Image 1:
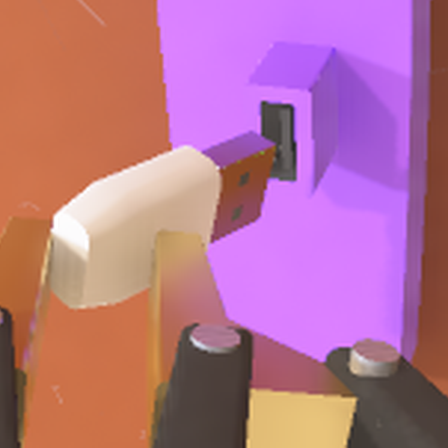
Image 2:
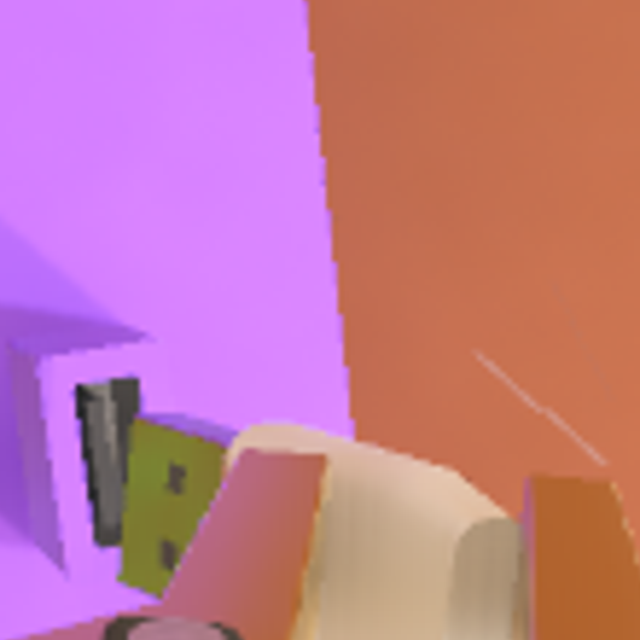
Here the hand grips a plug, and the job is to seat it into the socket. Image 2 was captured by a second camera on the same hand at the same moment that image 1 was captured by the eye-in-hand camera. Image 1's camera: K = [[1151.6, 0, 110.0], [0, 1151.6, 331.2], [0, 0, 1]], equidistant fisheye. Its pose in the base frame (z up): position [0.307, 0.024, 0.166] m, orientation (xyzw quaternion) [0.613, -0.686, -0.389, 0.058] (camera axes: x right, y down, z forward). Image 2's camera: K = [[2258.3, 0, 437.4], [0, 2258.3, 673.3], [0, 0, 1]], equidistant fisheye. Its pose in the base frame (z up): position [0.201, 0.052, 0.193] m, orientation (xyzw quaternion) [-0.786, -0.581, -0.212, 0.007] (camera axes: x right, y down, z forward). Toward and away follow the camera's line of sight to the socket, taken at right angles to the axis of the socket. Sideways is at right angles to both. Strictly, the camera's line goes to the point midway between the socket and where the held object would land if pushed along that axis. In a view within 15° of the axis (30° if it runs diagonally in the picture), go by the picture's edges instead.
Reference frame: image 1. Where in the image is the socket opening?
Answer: (278, 142)
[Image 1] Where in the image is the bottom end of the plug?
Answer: (256, 175)
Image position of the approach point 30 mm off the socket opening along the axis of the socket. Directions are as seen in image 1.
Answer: (207, 262)
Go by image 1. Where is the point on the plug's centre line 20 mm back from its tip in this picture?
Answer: (148, 224)
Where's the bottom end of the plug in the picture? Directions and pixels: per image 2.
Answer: (148, 497)
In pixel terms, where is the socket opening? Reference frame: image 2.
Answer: (116, 462)
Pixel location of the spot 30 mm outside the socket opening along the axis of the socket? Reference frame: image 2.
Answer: (217, 534)
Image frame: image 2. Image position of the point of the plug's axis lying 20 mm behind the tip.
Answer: (336, 565)
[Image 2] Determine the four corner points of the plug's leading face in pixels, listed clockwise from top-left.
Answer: (131, 413), (183, 412), (165, 579), (114, 583)
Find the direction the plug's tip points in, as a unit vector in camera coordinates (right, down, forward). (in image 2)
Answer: [-0.69, -0.27, 0.68]
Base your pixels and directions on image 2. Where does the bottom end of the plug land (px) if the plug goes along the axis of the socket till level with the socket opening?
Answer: (117, 474)
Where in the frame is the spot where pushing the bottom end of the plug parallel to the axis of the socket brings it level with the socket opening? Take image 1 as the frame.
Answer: (279, 136)
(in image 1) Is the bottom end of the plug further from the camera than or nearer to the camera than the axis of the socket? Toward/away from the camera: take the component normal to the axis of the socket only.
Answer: Nearer
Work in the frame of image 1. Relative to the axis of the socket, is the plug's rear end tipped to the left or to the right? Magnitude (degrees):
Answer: 24° left
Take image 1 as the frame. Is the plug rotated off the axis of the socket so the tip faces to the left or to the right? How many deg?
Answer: 24° right
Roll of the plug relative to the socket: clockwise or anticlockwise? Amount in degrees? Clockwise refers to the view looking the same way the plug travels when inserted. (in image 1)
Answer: 12° clockwise
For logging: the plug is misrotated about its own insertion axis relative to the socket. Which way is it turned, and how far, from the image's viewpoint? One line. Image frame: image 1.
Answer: clockwise 12 degrees
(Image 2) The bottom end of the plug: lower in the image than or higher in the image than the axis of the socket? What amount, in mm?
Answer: 0.9 mm lower
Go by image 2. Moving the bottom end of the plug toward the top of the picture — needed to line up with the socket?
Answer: Yes
